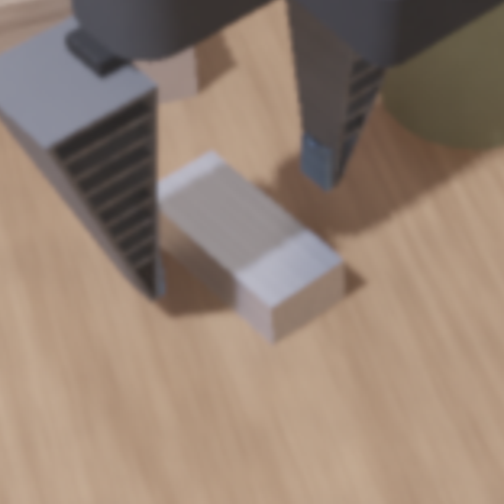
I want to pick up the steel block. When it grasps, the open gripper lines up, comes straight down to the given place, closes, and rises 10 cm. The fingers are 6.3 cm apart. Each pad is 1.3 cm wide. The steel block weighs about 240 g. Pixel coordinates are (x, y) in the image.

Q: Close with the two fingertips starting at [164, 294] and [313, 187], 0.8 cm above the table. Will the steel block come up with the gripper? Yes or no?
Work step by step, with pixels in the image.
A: Way in: clear.
The fingers overlap it by 0.9 cm from their tips.
Width at the pads: 2.8 cm
Once gripped, the pads press on it head-on.
Weight: about 240 g
Center of mass: [241, 245], 0.2 cm horizontally from the middle of where it's gripped
The pads can hold that.
Answer: Yes
